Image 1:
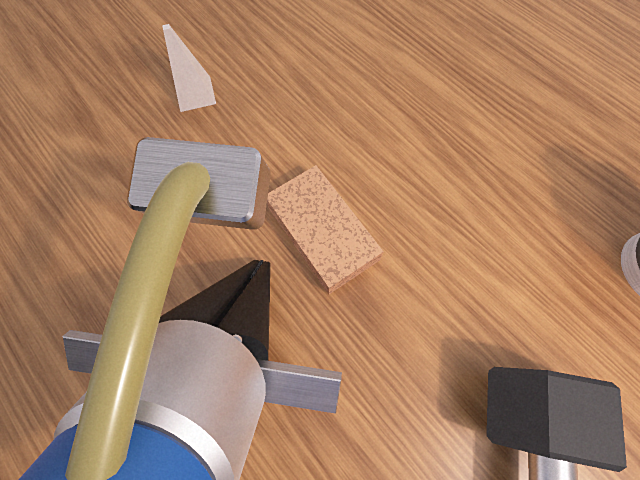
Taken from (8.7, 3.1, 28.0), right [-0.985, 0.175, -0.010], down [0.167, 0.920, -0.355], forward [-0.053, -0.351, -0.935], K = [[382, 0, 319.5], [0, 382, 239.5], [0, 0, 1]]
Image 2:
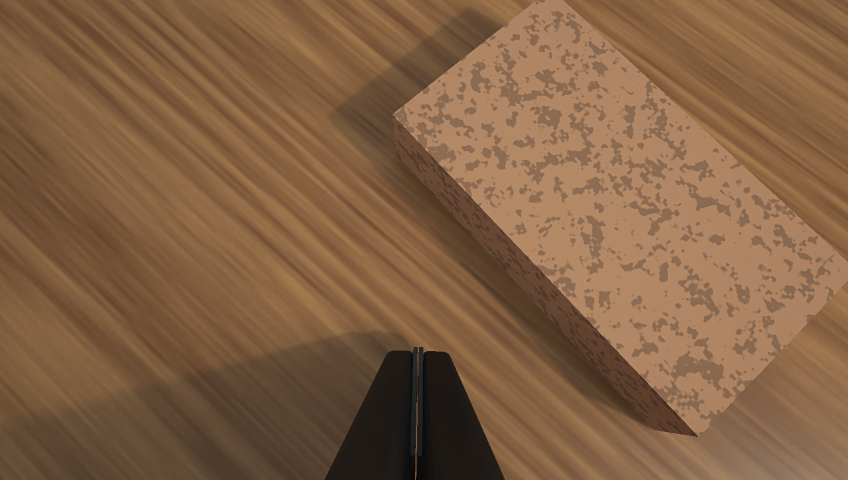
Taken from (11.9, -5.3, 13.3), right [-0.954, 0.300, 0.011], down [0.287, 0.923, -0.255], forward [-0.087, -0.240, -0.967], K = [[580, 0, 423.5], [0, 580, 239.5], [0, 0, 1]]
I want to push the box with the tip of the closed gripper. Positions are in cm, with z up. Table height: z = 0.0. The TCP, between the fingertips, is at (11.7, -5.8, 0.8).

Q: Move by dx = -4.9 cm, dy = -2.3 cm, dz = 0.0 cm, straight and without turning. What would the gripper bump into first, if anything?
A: The box
